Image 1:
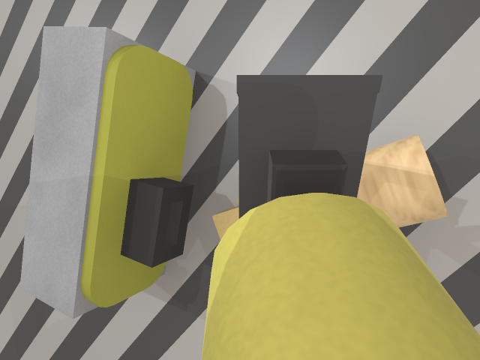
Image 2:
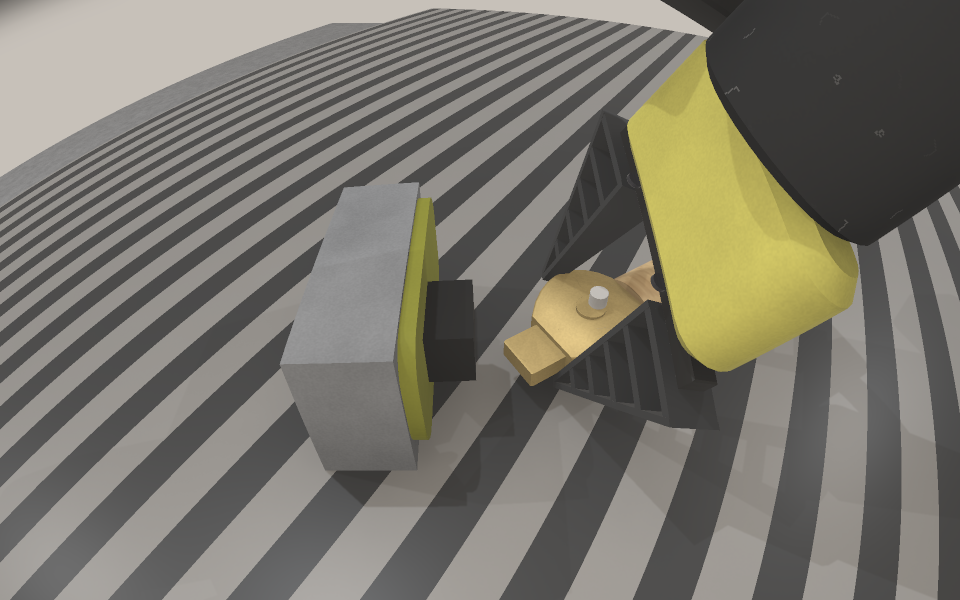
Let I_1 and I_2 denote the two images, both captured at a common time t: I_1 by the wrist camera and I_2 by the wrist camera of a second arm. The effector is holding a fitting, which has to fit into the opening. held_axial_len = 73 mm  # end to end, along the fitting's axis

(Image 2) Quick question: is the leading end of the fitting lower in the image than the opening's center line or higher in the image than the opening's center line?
lower
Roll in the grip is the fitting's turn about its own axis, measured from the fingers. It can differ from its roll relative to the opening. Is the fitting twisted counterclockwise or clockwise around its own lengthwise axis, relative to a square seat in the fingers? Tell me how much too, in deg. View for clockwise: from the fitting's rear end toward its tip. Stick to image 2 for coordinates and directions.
clockwise, 19°
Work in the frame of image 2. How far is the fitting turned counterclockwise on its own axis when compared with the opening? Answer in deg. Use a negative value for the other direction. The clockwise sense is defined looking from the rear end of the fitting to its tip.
6
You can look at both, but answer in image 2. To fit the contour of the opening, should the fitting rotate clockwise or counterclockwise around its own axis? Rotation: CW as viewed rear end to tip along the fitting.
clockwise
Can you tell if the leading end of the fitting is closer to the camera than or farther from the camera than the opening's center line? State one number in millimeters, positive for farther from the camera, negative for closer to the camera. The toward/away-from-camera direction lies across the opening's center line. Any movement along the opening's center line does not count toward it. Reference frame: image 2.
8
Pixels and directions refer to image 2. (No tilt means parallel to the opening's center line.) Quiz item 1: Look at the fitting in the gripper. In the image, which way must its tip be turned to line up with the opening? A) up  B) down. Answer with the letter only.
A
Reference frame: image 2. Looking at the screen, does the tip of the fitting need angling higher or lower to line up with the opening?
Higher
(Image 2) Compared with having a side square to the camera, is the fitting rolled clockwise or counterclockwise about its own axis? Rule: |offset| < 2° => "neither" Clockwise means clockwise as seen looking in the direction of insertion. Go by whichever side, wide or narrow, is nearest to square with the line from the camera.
clockwise
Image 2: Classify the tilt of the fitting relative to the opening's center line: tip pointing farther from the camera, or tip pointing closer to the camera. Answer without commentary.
closer
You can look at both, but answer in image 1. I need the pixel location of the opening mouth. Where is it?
(174, 224)
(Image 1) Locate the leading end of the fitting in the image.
(223, 234)
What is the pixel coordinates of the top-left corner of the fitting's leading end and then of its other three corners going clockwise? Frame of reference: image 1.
(212, 216), (220, 212), (234, 250), (226, 256)
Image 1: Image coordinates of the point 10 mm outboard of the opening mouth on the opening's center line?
(196, 231)
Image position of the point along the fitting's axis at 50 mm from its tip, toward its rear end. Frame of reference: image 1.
(350, 198)
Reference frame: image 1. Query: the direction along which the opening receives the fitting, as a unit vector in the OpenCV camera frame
[-0.89, -0.21, 0.41]
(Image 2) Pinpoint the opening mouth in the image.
(474, 328)
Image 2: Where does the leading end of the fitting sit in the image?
(516, 363)
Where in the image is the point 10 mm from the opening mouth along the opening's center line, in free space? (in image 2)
(505, 327)
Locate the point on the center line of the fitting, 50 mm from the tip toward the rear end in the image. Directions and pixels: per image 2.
(626, 306)
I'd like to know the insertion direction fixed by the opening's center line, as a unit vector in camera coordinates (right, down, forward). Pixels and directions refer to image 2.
[-1.00, 0.04, 0.00]
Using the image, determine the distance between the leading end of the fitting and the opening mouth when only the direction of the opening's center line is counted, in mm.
14 mm
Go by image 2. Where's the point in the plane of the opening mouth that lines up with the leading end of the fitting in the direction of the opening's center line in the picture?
(476, 365)
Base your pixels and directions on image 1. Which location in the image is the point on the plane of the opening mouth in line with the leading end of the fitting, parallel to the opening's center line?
(194, 224)
